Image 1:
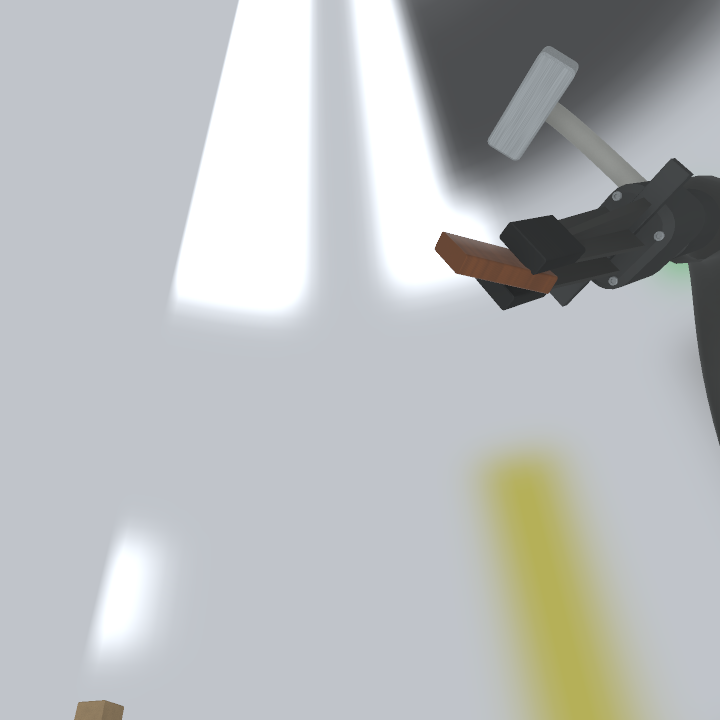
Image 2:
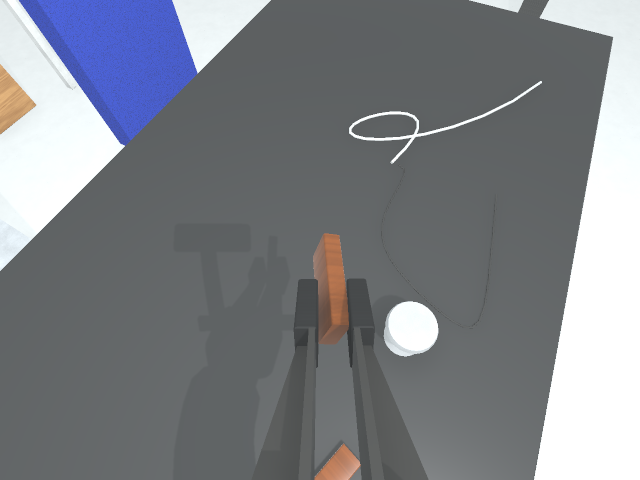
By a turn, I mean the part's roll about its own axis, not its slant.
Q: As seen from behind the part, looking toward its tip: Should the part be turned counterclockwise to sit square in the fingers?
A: yes

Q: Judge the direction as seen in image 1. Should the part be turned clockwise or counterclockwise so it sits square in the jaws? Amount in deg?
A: clockwise, 17°

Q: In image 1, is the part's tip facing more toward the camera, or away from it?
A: toward

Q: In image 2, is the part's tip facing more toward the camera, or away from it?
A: away

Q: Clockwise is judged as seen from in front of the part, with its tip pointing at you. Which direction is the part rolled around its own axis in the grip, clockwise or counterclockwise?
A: counterclockwise
